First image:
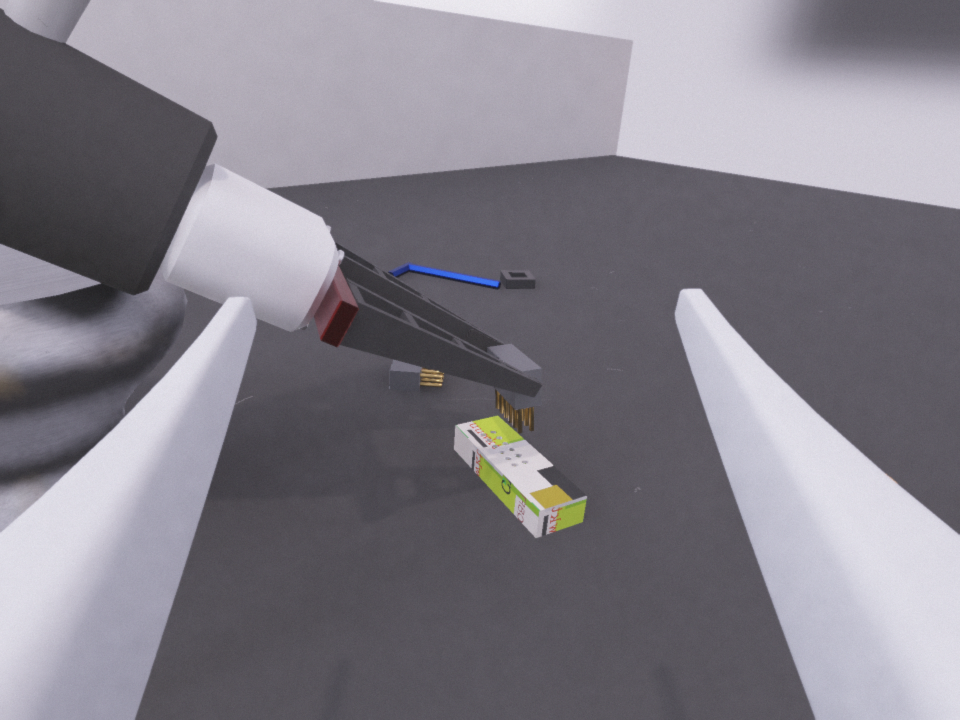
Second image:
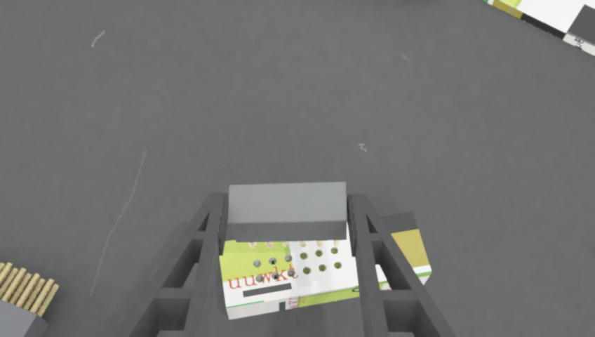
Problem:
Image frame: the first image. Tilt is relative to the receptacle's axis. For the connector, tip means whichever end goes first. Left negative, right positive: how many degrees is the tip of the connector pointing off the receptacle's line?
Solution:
6°
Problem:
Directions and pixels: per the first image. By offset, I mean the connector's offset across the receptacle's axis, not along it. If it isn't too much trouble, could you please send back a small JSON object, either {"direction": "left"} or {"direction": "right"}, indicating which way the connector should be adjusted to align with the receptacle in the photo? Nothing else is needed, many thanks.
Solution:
{"direction": "left"}
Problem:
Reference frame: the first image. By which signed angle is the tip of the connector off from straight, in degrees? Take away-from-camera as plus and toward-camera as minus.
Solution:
-4°
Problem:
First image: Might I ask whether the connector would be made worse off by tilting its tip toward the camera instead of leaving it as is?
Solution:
Yes
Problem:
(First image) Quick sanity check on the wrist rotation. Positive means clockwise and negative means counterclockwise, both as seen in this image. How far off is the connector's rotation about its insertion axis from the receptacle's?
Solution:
11°
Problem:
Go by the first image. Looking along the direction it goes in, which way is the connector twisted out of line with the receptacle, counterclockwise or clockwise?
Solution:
It's twisted 11° clockwise out of line.
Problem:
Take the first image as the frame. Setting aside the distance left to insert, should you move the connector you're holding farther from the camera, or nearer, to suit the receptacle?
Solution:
Nearer
